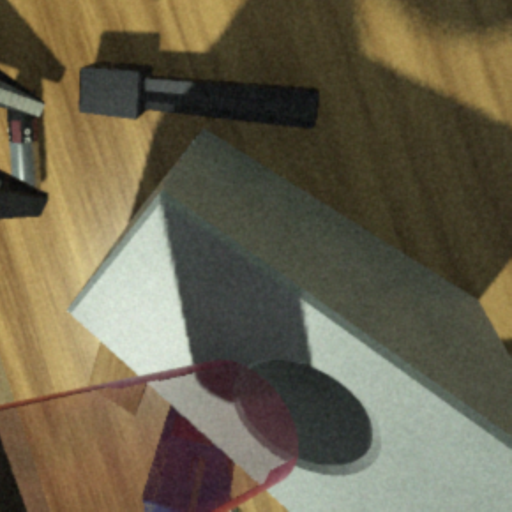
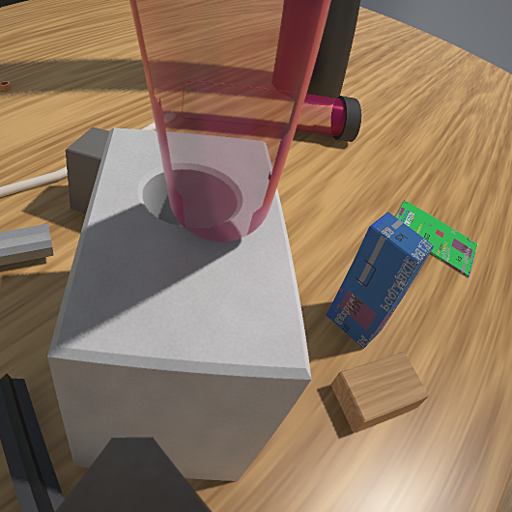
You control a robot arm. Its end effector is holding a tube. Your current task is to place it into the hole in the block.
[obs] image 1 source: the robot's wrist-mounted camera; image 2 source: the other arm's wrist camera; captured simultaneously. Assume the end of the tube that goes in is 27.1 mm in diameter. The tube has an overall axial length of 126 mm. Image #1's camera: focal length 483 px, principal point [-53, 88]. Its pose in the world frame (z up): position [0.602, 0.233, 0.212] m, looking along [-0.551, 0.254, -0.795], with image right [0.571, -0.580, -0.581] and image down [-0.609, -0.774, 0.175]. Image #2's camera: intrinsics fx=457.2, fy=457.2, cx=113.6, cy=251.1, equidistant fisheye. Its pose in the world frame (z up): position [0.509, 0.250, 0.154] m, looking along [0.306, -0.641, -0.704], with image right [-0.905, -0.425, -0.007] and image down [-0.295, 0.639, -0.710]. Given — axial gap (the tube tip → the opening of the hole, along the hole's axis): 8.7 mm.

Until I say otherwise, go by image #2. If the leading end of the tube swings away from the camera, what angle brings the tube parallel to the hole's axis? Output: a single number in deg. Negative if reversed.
-29

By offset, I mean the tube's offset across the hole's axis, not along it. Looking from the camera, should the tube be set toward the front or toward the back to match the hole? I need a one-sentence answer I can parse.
It should be set toward the back.

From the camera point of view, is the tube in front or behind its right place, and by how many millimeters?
In front, 10.2 mm

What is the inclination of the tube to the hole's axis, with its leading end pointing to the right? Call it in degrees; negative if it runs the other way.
4

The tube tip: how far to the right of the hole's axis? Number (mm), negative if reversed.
8.2

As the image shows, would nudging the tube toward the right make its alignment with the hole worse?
Yes
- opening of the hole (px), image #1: [301, 416]
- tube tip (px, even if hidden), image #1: [239, 418]
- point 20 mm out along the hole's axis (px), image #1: [301, 479]
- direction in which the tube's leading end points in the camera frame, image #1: [0.81, 0.20, 0.55]
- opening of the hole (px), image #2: [190, 192]
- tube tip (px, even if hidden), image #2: [220, 193]
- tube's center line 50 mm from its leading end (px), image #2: [227, 69]
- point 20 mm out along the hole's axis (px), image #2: [197, 132]
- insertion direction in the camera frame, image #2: [0.01, 0.71, 0.70]
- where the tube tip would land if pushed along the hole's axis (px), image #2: [215, 219]
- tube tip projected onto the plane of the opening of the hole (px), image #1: [242, 395]

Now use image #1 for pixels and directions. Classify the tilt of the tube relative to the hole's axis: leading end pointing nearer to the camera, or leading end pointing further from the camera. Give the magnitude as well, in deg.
further, 21°
